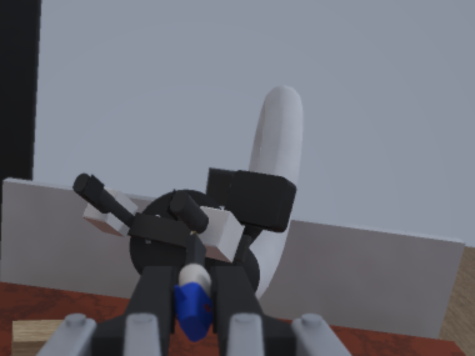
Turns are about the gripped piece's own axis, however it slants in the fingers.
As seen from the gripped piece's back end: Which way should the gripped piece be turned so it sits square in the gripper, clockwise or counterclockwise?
clockwise
